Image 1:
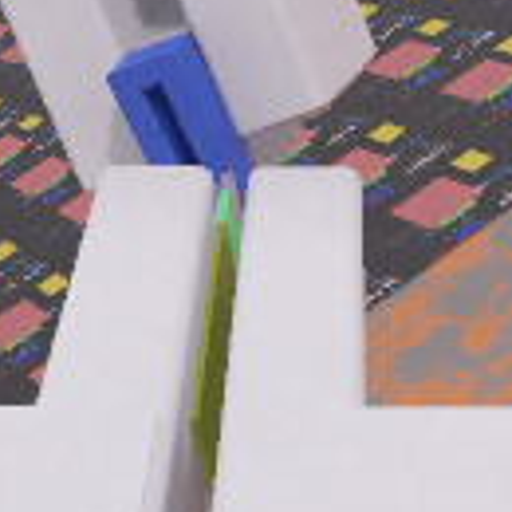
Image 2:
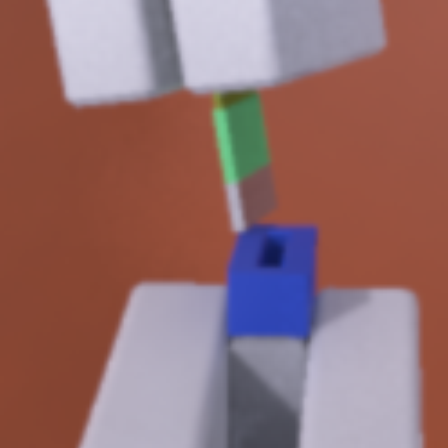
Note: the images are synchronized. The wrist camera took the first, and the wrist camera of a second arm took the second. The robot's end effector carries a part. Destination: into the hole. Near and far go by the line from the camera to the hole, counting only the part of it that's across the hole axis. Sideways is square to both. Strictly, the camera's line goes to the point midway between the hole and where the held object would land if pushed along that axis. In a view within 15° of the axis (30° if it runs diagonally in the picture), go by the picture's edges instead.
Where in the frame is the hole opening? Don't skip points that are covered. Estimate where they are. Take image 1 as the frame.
[179, 147]
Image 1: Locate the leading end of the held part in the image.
[241, 227]
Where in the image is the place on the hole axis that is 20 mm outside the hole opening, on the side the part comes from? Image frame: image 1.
[109, 249]
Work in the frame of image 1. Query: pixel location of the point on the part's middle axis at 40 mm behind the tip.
[213, 479]
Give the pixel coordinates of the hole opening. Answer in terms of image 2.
[274, 248]
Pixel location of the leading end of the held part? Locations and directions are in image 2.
[256, 219]
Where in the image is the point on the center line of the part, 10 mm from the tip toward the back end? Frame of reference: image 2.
[236, 101]
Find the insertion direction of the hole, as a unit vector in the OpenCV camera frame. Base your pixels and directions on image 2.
[-0.03, 0.95, 0.31]
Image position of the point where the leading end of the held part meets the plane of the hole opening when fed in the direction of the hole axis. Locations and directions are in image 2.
[256, 223]
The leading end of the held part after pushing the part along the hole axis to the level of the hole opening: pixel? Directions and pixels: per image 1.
[242, 226]
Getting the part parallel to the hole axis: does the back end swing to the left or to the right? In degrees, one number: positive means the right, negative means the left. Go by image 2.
9.5
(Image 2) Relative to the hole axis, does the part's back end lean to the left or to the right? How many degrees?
left, 9.5 degrees
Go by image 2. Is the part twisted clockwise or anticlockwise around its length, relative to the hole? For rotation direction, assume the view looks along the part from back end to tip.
clockwise
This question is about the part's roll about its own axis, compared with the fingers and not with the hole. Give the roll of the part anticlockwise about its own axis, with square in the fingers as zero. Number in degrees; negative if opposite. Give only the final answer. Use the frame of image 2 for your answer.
12.4
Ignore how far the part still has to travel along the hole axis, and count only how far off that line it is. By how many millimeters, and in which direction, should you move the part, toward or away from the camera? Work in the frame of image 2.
8.3 mm toward the camera
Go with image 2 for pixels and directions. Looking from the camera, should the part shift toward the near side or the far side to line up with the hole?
Near side
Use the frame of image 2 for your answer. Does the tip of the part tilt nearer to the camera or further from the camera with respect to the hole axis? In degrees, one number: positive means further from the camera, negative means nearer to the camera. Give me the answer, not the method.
-4.6
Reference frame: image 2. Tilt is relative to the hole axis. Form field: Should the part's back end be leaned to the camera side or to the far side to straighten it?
The back end should be leaned 4.6° to the camera side.
